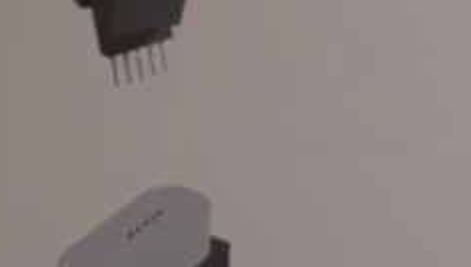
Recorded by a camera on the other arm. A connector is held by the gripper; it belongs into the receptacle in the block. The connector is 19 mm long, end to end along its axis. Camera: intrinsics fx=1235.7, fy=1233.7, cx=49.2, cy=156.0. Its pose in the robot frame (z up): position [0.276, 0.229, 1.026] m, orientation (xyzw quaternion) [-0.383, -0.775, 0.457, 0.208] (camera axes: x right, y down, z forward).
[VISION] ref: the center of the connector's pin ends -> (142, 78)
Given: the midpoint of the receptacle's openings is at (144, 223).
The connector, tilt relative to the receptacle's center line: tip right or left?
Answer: right
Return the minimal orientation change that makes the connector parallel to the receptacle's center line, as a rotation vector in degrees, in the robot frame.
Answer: [-13, 0, 0]
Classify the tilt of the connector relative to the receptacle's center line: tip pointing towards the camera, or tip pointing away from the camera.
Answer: towards
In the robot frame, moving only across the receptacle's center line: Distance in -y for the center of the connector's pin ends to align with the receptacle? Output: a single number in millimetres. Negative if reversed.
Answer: -0.9
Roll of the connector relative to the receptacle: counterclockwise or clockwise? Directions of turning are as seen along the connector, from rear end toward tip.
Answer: clockwise
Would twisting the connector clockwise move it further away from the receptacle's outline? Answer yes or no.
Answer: Yes
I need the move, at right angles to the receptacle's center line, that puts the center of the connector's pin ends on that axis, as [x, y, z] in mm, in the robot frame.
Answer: [0.2, 0.9, 0.0]
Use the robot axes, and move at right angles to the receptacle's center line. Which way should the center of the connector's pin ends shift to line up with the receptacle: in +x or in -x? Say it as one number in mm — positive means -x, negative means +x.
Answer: -0.2
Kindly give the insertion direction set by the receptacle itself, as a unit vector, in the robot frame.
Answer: [0.00, 0.00, -1.00]
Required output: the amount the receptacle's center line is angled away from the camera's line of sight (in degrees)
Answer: 57°
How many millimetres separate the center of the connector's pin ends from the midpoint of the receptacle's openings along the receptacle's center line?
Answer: 32.2 mm
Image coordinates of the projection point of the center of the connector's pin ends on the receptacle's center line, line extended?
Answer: (146, 79)
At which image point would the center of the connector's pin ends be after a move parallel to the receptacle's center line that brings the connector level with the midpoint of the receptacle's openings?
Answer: (141, 221)
